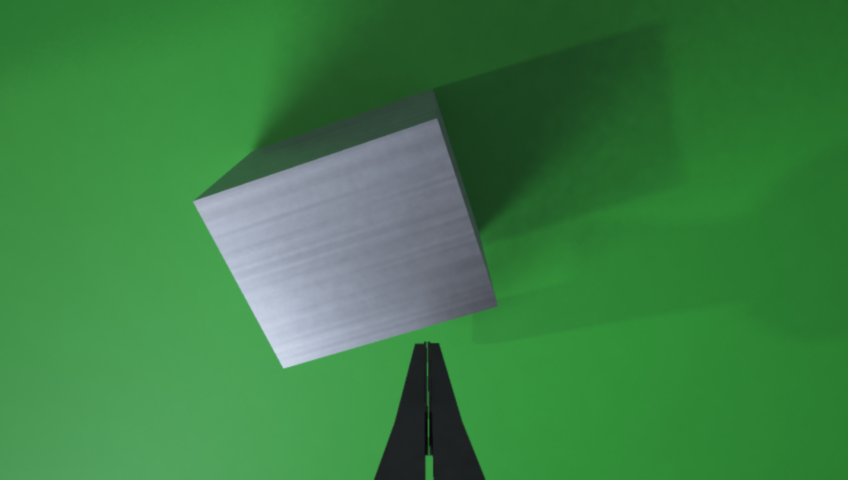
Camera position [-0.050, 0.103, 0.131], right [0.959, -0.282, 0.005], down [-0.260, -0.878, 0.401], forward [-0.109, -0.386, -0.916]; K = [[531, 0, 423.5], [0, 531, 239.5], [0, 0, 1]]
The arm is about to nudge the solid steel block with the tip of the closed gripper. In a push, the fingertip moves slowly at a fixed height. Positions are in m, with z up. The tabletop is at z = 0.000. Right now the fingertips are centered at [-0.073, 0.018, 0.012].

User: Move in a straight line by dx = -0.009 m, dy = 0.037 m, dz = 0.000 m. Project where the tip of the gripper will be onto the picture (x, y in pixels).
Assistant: [351, 253]

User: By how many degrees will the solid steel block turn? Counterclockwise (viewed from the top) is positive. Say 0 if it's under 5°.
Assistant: -20

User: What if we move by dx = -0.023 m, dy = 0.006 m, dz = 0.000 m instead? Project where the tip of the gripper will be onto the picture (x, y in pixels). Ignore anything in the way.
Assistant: [339, 363]
